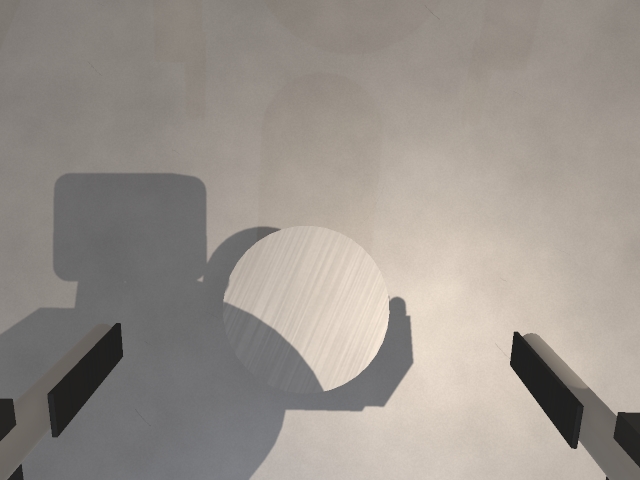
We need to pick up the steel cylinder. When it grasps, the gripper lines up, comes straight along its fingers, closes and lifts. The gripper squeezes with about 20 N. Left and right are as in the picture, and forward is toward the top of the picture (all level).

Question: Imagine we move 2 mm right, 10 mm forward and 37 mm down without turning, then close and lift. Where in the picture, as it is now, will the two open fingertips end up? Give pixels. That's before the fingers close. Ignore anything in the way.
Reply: [169, 301] and [474, 308]

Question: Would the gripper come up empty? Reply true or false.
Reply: false
